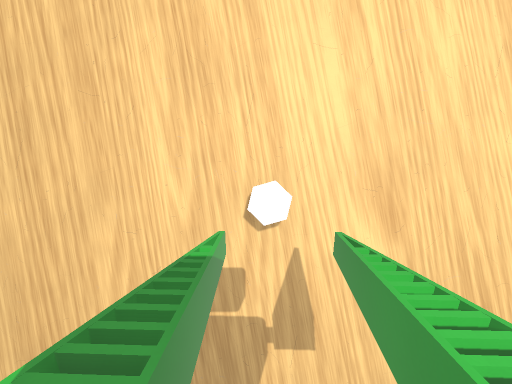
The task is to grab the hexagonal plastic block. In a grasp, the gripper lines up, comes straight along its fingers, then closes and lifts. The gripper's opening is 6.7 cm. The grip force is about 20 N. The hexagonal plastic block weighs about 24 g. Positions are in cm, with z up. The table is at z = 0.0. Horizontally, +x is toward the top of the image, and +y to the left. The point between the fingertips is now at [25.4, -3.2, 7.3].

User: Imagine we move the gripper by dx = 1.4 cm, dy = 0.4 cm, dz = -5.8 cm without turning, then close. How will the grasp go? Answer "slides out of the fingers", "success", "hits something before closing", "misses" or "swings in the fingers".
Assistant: success

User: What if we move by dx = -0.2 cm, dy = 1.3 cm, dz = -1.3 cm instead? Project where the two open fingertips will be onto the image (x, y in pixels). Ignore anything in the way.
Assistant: [210, 240] and [308, 241]

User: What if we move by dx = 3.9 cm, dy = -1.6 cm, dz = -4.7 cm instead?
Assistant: [254, 183] and [334, 183]

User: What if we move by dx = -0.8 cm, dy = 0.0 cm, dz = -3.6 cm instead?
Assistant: [233, 242] and [318, 243]

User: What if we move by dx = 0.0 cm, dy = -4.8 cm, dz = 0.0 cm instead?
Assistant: [302, 242] and [413, 244]

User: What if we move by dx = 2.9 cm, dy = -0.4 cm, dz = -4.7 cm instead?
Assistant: [240, 194] and [320, 195]

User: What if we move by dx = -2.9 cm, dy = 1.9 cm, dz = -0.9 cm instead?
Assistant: [199, 282] and [300, 284]

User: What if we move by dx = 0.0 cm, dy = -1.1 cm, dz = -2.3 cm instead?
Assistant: [245, 235] and [338, 236]
